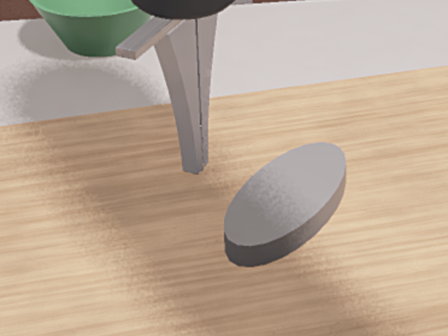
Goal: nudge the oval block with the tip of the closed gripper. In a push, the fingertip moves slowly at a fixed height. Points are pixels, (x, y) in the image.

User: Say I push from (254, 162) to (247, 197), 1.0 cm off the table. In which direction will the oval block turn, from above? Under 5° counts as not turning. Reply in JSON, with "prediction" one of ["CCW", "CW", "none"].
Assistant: {"prediction": "CCW"}

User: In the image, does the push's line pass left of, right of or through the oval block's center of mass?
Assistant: Left of it

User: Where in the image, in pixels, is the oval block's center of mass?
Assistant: (287, 200)

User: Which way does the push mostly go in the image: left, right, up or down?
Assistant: down
